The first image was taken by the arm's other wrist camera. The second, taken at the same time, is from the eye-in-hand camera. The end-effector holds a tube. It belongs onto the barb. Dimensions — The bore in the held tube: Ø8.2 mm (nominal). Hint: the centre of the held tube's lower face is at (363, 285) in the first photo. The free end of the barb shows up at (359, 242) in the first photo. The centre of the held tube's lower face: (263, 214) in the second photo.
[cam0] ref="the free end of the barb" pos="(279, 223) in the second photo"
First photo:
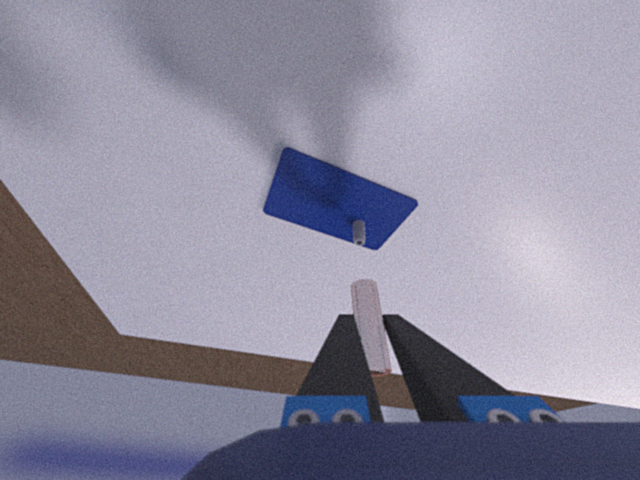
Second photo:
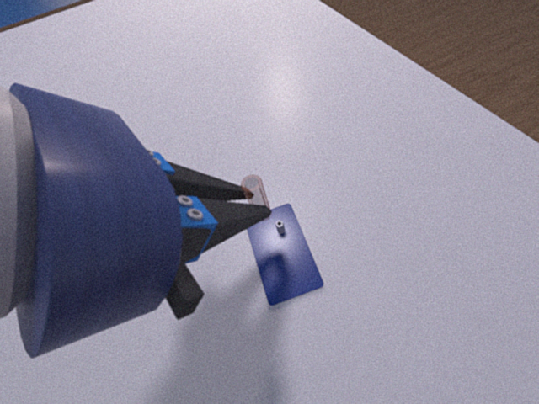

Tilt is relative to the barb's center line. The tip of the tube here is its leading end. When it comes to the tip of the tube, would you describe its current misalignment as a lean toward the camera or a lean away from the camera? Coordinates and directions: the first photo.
Toward
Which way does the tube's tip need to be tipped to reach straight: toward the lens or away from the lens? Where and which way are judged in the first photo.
Away from the lens, by 2°.
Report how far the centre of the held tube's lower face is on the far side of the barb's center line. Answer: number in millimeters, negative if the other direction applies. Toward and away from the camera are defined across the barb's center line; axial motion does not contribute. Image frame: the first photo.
-11.3
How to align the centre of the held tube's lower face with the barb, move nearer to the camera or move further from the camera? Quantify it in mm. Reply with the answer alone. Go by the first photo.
Further, 11.3 mm
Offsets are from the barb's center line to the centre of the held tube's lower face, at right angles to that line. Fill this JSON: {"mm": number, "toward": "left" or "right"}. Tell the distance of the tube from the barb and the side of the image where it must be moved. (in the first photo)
{"mm": 1.2, "toward": "left"}
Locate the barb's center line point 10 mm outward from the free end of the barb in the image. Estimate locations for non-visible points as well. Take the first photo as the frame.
(360, 255)
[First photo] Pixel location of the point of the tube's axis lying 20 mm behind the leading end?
(369, 325)
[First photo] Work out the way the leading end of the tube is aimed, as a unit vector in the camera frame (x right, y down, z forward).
[-0.02, -0.75, 0.66]
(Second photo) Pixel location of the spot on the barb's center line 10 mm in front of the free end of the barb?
(278, 219)
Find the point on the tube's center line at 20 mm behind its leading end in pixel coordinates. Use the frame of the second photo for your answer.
(257, 199)
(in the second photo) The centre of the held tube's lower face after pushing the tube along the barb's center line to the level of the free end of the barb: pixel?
(270, 232)
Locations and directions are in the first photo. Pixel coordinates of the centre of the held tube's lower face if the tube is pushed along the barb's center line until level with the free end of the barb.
(360, 229)
